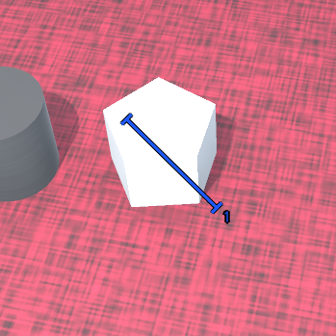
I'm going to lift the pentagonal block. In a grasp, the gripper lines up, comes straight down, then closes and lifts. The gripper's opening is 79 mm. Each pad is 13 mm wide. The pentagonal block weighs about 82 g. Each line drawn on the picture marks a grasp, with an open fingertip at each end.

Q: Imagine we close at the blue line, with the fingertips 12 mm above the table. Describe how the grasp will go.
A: It's held firmly, and lifts cleanly.
